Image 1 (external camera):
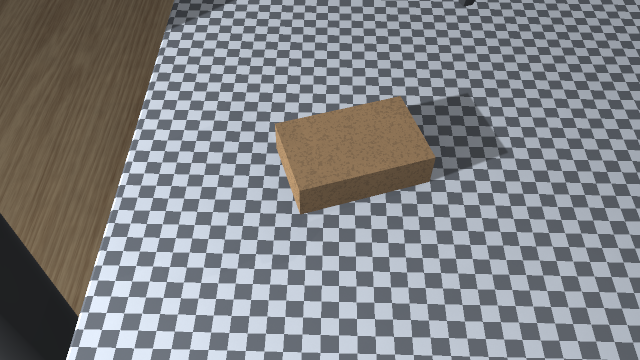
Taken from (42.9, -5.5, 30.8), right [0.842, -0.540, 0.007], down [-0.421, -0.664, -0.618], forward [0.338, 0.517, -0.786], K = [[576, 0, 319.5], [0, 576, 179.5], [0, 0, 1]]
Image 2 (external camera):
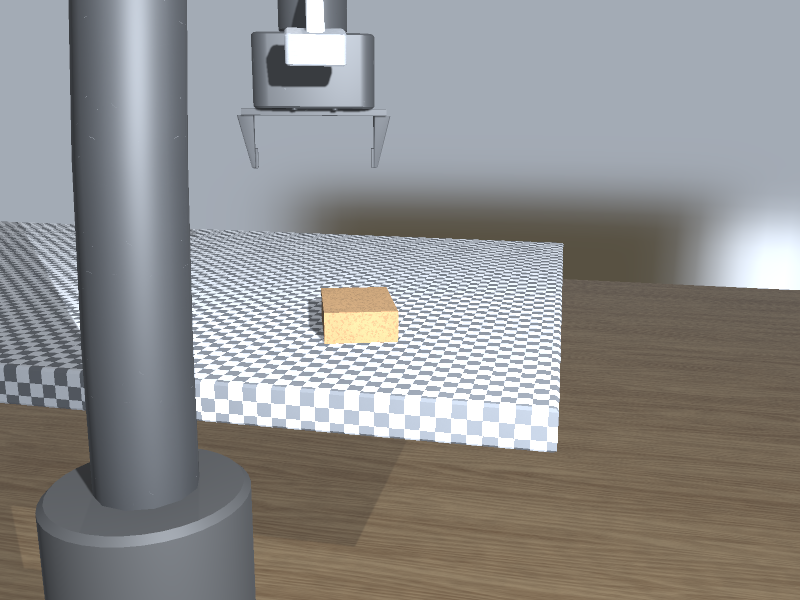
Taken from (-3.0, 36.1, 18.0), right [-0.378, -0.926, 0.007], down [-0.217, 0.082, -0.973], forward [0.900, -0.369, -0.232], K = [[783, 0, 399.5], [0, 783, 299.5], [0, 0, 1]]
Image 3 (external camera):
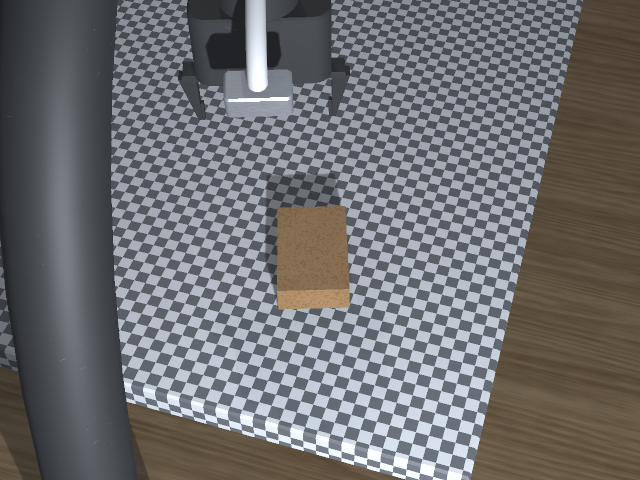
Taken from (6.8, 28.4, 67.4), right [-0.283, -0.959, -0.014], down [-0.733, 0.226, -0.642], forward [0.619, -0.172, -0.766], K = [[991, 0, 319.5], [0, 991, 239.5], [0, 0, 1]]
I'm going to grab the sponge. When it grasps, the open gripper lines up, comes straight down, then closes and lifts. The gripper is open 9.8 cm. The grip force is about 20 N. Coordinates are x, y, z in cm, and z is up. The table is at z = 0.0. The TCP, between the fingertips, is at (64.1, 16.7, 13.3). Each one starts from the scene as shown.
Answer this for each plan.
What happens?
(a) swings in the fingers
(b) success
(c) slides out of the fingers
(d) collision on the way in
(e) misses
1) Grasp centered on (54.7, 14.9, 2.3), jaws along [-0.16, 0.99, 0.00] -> c
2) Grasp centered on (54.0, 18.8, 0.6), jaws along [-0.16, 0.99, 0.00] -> d
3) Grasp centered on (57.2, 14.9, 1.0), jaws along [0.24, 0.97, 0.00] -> b
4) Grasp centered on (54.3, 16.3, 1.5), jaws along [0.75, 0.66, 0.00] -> c
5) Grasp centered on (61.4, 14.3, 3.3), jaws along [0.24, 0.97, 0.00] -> e
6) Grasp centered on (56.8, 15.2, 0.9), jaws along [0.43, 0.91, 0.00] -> b
